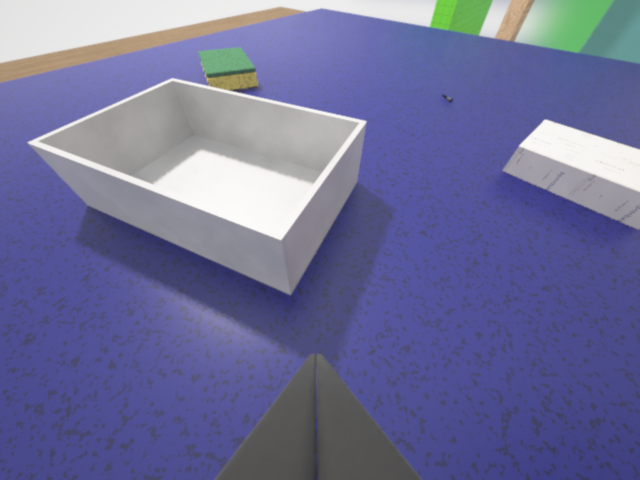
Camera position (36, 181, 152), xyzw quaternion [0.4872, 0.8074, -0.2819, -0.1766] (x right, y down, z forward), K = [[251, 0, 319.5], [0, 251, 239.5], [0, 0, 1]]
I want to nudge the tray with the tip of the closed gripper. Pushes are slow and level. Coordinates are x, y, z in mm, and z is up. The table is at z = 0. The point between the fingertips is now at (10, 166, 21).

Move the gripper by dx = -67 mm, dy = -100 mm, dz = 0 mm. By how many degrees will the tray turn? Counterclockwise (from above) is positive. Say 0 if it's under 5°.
14
